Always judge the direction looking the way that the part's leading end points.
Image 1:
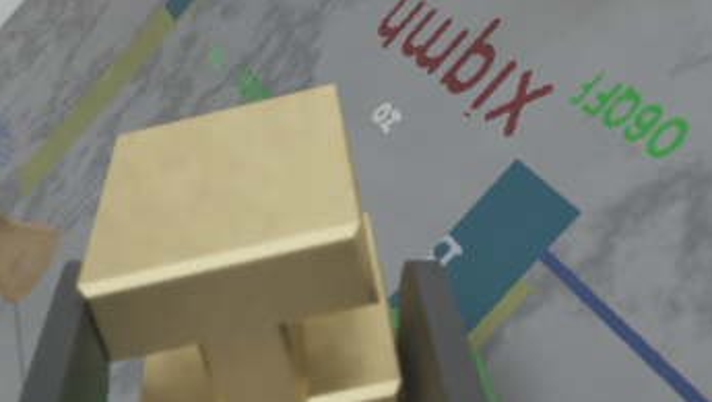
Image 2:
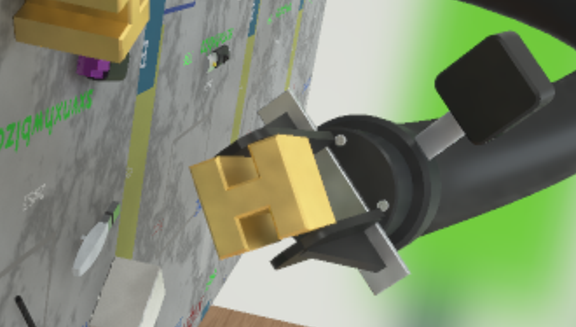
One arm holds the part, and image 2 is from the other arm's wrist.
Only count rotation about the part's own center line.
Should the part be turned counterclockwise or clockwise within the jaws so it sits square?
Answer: Clockwise
